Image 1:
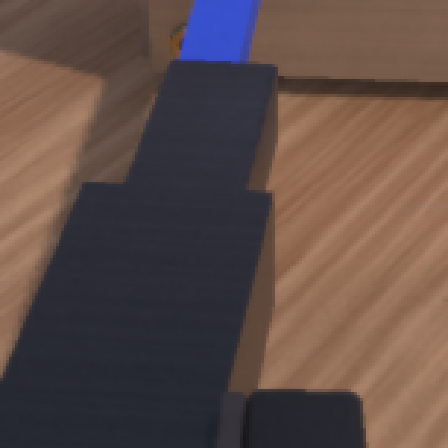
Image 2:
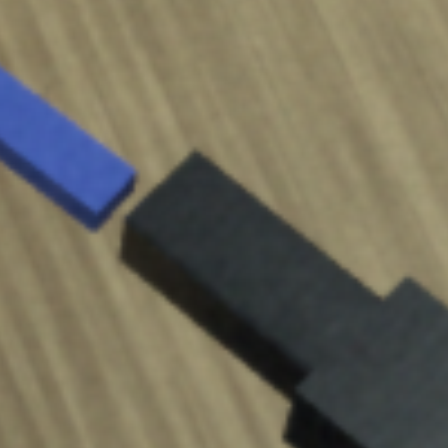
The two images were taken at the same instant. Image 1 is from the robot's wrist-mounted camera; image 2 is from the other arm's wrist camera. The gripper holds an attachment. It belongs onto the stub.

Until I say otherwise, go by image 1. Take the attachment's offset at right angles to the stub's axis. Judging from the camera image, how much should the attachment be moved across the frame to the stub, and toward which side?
2 mm toward the left
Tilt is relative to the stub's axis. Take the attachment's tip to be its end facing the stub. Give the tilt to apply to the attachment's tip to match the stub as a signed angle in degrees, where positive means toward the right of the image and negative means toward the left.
-2°
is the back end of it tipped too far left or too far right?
left
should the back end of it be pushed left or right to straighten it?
right
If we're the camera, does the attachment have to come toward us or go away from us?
away from us
